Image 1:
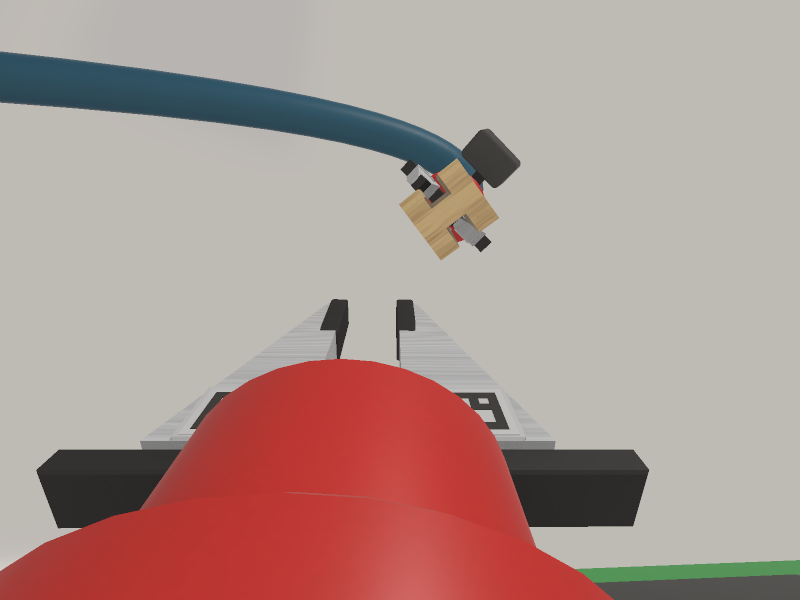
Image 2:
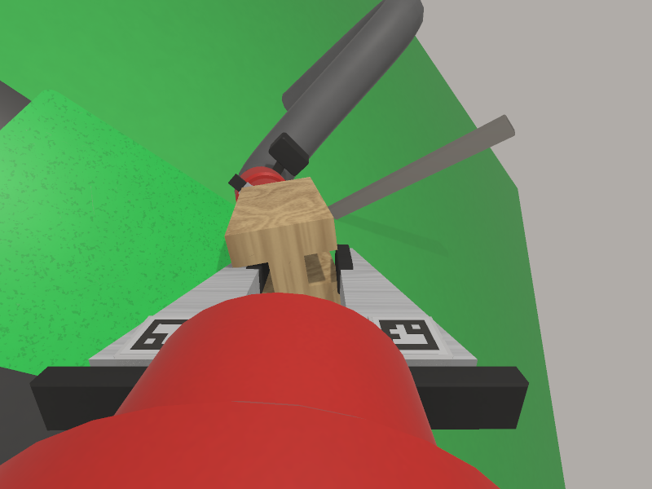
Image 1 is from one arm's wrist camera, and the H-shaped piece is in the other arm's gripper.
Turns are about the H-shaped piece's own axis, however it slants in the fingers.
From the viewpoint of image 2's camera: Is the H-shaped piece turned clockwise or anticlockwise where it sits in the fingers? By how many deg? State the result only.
Anticlockwise, 8°
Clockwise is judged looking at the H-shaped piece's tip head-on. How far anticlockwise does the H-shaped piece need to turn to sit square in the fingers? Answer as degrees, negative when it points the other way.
8
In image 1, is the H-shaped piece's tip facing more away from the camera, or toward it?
Toward
